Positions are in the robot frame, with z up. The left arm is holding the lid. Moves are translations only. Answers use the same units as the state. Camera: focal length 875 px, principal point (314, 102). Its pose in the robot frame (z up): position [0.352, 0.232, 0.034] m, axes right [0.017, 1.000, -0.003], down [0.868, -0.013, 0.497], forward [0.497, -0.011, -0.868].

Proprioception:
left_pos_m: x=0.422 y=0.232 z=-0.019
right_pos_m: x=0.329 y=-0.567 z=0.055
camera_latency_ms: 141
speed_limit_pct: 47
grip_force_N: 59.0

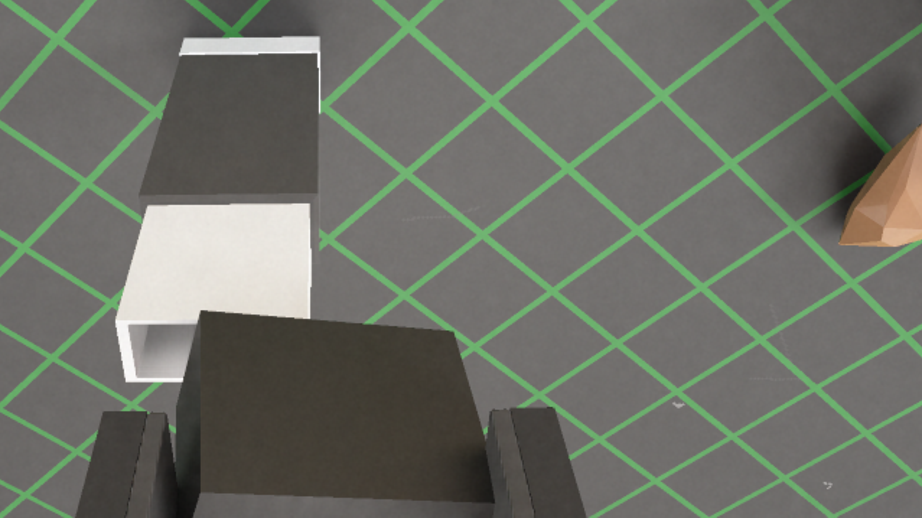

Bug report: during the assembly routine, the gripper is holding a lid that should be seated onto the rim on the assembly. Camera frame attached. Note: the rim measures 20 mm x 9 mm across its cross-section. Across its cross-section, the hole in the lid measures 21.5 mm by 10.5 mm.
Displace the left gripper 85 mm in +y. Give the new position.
x=0.422 y=0.317 z=-0.019
